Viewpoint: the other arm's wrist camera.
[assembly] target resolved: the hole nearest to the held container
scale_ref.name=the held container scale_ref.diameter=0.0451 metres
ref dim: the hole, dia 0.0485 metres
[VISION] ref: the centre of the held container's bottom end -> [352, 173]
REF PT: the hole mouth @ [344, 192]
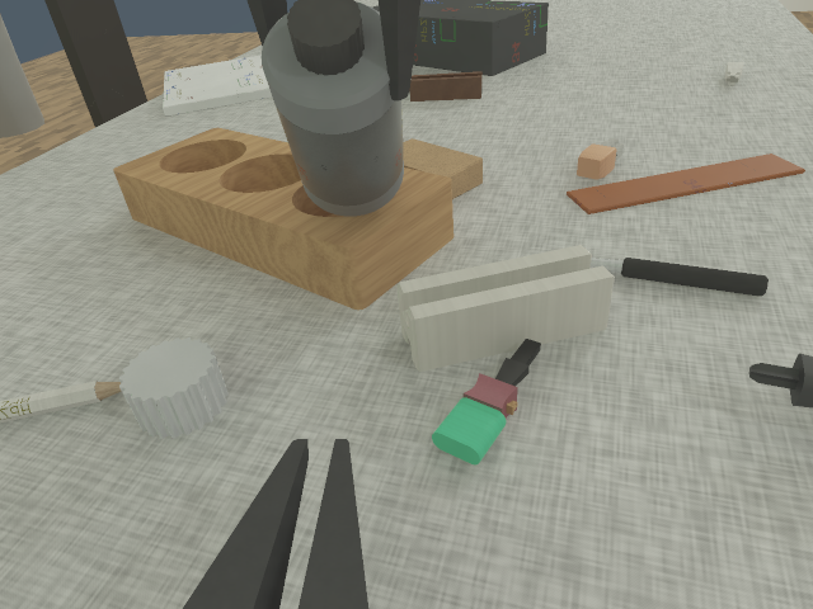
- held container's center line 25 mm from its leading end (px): [346, 139]
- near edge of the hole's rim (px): [347, 215]
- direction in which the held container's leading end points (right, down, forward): [0.03, 0.34, 0.94]
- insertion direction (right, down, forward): [0.09, 0.81, 0.58]
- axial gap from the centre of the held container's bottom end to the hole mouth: 12 mm
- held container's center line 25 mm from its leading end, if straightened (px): [344, 116]
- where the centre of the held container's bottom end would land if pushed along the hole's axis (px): [356, 197]
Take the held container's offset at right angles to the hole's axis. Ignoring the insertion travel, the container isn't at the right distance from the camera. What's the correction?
Move it farther from the camera.
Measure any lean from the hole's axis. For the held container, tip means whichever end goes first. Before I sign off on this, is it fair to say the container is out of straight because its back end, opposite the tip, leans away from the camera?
No
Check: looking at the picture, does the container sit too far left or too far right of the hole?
Too far right
